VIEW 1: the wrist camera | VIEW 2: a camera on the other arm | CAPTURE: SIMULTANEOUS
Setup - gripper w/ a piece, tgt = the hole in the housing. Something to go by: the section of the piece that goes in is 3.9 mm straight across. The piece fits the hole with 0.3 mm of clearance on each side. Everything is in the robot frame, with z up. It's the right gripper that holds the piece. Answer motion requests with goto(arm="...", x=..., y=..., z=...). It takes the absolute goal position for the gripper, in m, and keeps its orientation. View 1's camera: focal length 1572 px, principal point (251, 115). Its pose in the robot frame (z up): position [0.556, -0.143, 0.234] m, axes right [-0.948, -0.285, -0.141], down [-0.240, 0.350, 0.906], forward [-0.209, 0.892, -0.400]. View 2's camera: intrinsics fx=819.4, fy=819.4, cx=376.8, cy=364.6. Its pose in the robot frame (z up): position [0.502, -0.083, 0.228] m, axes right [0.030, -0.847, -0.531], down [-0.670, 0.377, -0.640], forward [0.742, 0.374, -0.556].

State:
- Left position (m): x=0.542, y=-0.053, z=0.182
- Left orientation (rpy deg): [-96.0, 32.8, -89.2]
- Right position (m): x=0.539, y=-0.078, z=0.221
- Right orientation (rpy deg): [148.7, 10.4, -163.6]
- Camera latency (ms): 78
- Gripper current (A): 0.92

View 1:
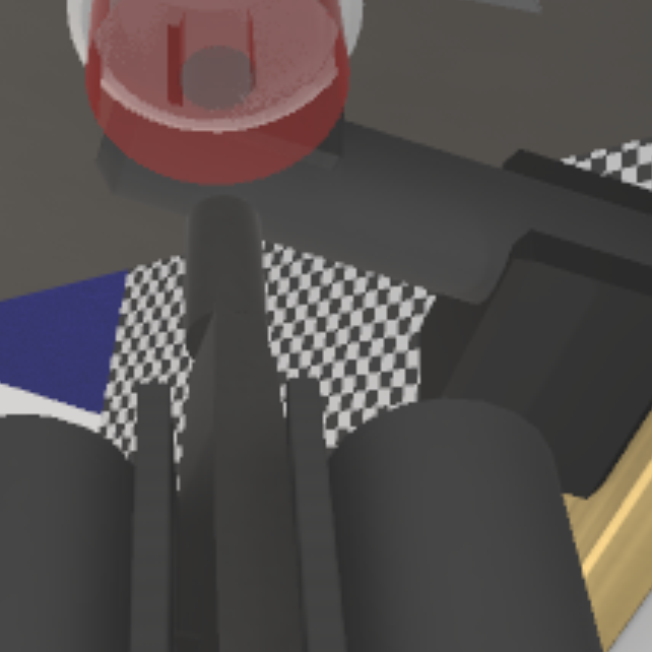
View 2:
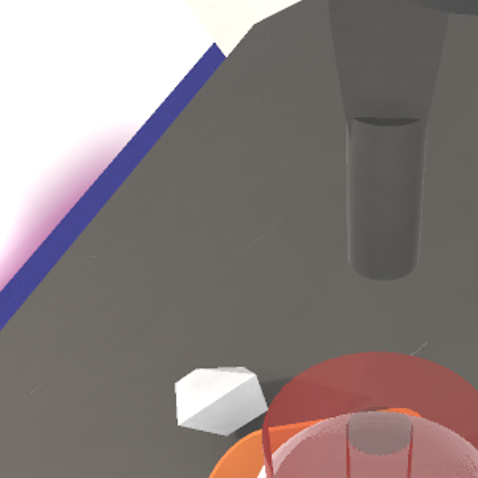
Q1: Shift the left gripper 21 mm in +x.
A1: goto(arm="left", x=0.563, y=-0.053, z=0.182)
